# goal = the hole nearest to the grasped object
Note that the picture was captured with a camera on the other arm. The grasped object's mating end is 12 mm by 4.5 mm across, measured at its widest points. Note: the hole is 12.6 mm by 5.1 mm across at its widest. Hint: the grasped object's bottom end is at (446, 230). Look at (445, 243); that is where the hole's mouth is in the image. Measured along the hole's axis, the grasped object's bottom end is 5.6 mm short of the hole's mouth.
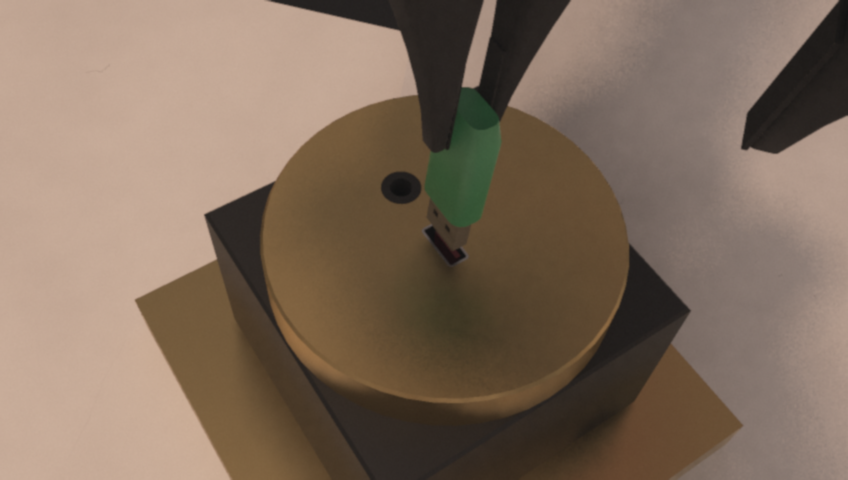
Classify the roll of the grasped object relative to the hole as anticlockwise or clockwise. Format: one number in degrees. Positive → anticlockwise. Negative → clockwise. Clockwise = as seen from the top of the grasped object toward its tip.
-1

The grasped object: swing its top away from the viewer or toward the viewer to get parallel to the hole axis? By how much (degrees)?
toward, 3°

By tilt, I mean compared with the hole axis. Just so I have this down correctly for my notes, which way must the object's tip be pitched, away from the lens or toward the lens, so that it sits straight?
Away

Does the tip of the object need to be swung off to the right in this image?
Yes.

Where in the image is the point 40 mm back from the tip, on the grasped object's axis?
(470, 121)

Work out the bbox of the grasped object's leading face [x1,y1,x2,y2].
[425, 210, 466, 251]

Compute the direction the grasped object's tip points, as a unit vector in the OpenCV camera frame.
[-0.11, 0.58, 0.81]

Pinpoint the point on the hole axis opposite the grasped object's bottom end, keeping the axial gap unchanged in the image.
(446, 231)

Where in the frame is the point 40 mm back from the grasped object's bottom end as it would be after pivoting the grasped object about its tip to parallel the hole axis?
(458, 125)

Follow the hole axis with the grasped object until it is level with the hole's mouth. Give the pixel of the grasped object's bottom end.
(444, 243)
